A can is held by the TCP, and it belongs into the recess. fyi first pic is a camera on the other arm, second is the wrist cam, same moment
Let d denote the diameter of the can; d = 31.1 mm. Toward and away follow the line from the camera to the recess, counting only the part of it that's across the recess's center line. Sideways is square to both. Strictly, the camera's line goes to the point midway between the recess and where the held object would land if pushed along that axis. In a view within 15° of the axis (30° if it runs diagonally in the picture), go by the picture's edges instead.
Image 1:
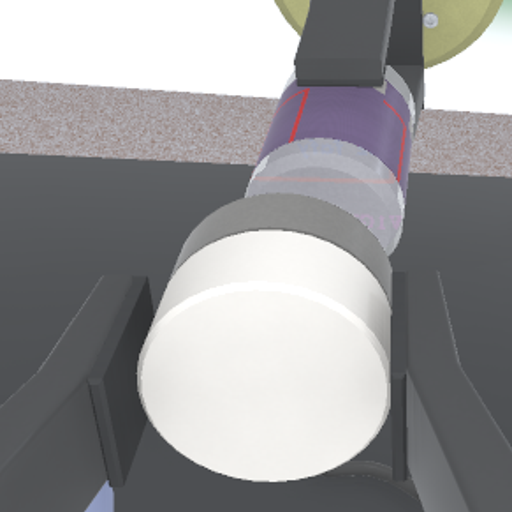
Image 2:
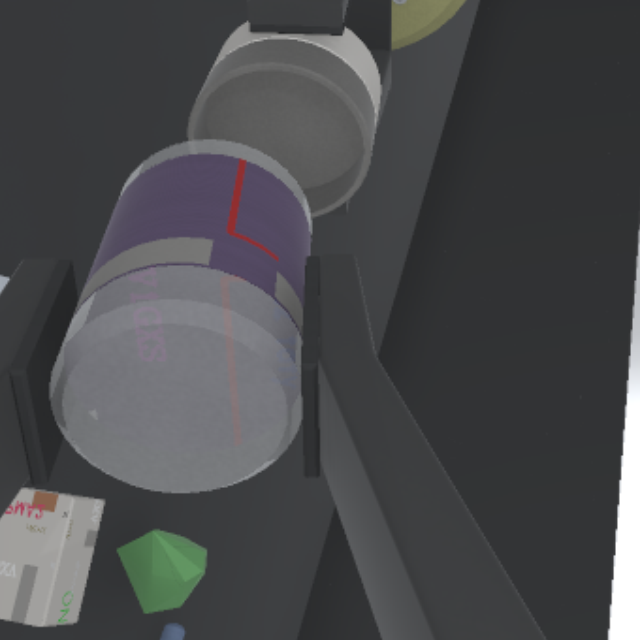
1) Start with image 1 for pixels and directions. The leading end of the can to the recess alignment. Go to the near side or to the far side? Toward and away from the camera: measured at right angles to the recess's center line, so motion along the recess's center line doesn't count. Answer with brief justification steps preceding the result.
Image 1: leading end at (321, 225), recess at (285, 286)
Image 2: leading end at (216, 218), recess at (278, 146)
Let g be the gap along the axis, d the offset away from image 1's camera, and s the offset to the right in image 1
s ≈ 4.2 mm
In image 1 it looks 12.5 mm out along the axis: 0.58 g - 0.81 d + 0.02 s = 12.5
In image 2 it looks 14.2 mm out along the axis: 0.55 g + 0.41 d - 0.73 s = 14.2
Solving: g = 27.9 mm, d = 4.7 mm
Final answer: Near side
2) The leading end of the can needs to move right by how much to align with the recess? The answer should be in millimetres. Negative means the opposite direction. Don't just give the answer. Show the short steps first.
Leading end at (321, 225), recess at (285, 286)
Gap along the axis ≈ 27.9 mm
Pushed straight in, it lands at (307, 314)
Its miss has a component of 26.1 px right
Scale that way ≈ 6.19 px/mm
Offset = 26.1 / 6.19 = 4.2 mm
Final answer: -4.2
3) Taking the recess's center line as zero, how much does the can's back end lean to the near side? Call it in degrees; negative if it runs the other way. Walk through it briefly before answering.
Leading end at (321, 225)
30 mm back along its center line: (341, 140)
If it were straight, that would be at (332, 154)
The difference has a component of 16.0 px to the near side
At about 4.07 px/mm, that's 16.0 / 4.07 = 3.9 mm
Its back end leans asin(3.9 / 30) = 7° that way, so its leading end points to the far side
Final answer: 7
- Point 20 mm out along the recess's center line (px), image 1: (298, 222)
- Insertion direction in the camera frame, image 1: [0.03, 0.43, -0.90]
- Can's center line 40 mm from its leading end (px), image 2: (181, 386)
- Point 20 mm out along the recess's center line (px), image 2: (259, 207)
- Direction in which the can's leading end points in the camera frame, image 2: [-0.05, -0.45, 0.89]
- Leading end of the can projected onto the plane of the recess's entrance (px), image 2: (249, 130)
